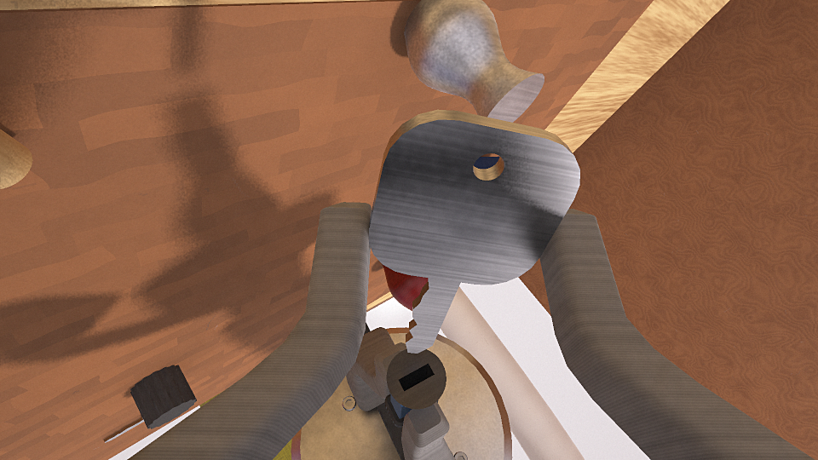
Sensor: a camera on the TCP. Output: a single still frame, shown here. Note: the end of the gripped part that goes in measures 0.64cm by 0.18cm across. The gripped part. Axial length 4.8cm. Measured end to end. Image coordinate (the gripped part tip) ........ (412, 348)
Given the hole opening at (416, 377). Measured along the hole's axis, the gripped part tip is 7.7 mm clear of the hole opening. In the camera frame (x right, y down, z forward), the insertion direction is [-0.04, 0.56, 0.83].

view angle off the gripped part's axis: 37 degrees
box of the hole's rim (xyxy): [398, 363, 434, 391]

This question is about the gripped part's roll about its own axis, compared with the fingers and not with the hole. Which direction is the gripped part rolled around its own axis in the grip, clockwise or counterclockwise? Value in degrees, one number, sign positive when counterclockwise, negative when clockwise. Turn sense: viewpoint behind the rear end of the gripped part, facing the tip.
1
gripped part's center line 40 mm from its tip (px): (480, 177)
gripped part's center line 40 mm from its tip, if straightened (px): (428, 238)
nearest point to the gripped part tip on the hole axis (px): (418, 366)
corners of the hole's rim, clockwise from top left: (398, 379), (428, 363), (434, 374), (404, 391)

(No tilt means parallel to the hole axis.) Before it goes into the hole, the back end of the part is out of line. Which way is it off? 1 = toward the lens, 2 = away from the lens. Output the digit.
2

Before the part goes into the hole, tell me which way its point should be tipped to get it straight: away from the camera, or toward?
Away

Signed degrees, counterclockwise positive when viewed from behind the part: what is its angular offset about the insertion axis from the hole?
-29

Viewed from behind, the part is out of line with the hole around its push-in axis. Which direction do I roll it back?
Counterclockwise

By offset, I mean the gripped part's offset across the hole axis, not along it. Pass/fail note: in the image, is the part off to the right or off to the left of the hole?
Off to the left

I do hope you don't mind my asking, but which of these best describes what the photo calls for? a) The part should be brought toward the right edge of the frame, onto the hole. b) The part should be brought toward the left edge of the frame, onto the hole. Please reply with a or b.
a

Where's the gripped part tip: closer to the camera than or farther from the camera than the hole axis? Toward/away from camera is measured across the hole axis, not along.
farther

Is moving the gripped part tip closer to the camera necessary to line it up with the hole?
yes
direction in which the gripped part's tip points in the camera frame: [-0.22, 0.76, 0.62]

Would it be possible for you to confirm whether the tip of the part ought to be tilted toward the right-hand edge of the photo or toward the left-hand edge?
It ought to be tilted toward the right-hand edge.
